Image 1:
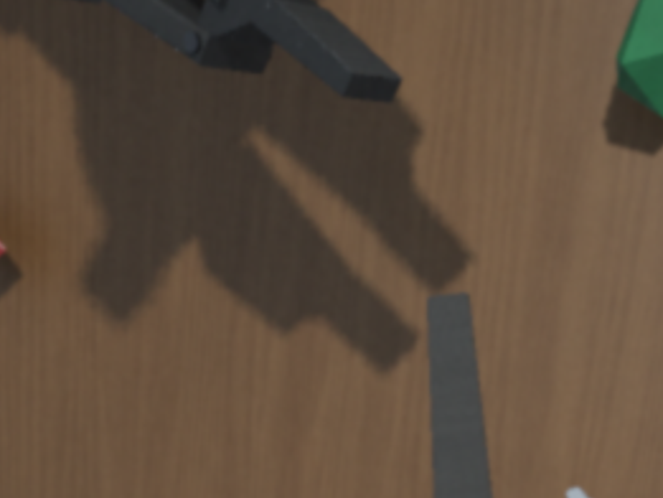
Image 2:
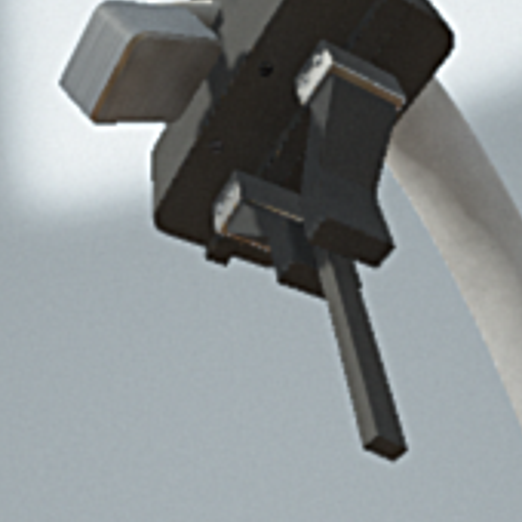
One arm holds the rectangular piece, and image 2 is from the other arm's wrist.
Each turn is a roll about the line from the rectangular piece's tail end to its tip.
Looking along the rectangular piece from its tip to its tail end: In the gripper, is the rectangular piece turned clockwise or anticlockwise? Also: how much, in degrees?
clockwise, 6 degrees
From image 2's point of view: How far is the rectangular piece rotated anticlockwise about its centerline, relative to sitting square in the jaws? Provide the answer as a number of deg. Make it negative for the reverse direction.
-6
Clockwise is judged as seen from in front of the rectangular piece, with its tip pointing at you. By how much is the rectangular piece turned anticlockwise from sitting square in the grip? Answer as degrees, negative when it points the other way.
-6
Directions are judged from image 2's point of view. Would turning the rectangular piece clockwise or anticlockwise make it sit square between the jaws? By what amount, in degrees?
anticlockwise, 6 degrees
